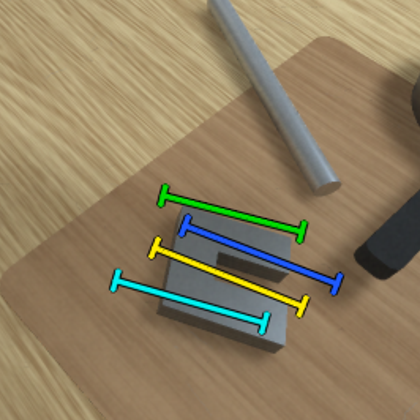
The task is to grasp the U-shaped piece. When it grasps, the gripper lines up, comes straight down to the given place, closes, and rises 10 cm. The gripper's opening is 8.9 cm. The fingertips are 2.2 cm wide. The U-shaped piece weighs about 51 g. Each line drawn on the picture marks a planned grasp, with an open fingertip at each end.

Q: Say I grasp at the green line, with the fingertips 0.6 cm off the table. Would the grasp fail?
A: Yes.
